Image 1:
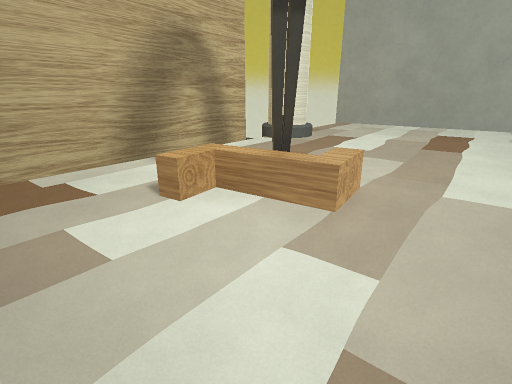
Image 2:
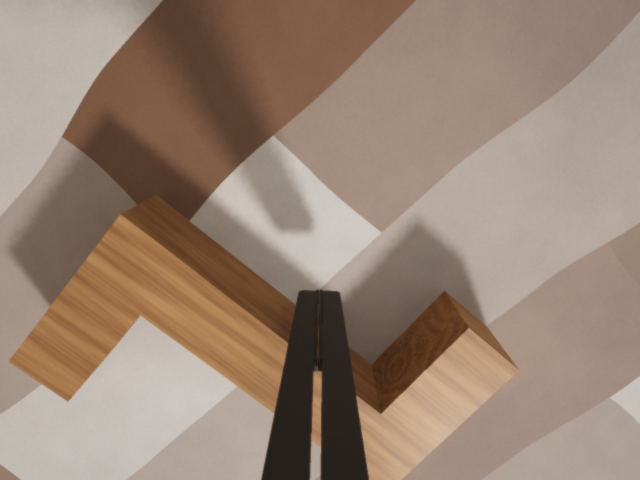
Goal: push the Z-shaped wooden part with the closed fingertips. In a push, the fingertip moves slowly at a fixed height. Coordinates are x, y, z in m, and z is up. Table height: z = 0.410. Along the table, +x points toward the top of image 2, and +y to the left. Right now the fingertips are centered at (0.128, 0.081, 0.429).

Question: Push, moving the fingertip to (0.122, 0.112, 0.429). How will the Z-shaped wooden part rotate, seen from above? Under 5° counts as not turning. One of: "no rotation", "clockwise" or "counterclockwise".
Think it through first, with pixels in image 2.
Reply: The push goes from (319, 295) to (220, 315).
In image 2, it goes mostly left.
The center of mass is at (268, 342). Projected to the push's height, it's at (267, 348).
The push's line passes above the center of mass.
Pushing left, above the center of mass, turns it counterclockwise.
Answer: counterclockwise
